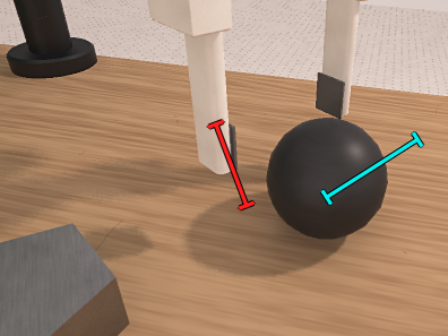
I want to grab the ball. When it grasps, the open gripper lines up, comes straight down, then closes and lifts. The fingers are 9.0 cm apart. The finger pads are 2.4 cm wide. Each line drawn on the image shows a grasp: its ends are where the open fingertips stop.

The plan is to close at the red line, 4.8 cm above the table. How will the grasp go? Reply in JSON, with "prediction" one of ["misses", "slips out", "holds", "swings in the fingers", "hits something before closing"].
{"prediction": "misses"}
